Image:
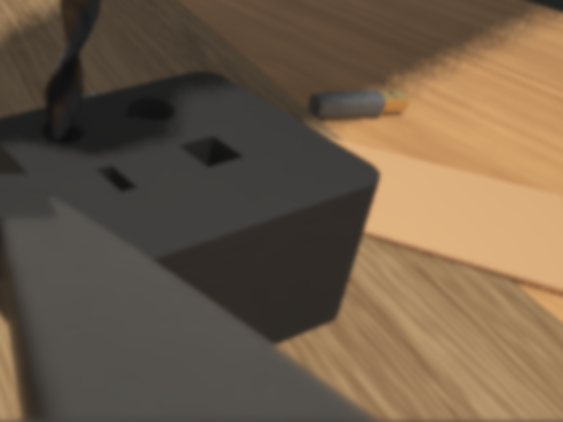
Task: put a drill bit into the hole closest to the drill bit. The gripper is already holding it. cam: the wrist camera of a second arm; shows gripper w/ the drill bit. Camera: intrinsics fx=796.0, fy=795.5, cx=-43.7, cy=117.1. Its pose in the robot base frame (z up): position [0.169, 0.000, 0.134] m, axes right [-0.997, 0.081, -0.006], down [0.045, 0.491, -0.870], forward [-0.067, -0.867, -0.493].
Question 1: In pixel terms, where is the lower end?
(56, 129)

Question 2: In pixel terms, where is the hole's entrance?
(62, 131)

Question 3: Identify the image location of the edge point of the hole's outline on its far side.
(63, 122)

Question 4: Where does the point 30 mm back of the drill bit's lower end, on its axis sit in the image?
(73, 39)

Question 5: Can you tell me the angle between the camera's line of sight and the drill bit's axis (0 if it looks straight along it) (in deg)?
61.2°

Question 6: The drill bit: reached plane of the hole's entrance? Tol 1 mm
Yes

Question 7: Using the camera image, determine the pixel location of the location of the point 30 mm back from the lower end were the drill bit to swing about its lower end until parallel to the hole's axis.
(62, 39)

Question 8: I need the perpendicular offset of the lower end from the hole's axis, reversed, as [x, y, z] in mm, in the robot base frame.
[-1.9, 0.7, 0.0]

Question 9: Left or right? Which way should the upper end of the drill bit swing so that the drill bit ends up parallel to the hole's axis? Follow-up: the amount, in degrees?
Left, 6.1°

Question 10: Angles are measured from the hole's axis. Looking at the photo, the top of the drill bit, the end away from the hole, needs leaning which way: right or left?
left

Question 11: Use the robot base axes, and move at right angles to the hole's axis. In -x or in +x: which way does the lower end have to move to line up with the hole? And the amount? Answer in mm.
-x, 1.9 mm

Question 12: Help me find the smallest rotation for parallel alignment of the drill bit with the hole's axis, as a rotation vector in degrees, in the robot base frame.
[0, 6, 0]

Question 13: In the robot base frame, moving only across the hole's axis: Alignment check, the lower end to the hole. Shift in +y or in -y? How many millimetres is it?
+y, 0.7 mm

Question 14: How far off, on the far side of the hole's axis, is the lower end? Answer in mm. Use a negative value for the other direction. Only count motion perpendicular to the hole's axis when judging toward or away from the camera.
+0.3

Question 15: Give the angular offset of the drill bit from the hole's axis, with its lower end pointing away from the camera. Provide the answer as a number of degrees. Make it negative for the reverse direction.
-1.3

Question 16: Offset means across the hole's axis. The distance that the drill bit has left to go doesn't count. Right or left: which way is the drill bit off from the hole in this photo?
It's off to the left.

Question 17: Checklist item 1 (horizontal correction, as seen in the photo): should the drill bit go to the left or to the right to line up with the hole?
Right

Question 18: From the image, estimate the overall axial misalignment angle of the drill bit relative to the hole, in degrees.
6.2°
